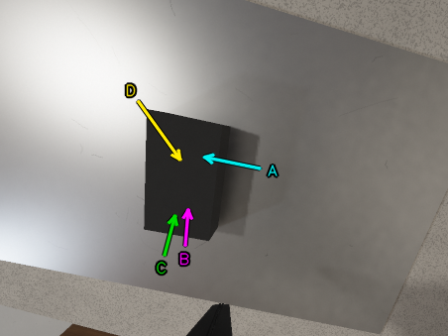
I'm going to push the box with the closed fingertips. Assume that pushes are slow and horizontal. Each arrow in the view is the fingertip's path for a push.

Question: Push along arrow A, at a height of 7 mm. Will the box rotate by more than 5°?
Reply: Yes.

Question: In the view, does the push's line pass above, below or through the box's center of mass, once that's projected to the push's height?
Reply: Above it

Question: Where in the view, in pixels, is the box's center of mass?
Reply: (187, 177)

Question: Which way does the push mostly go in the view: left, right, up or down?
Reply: left
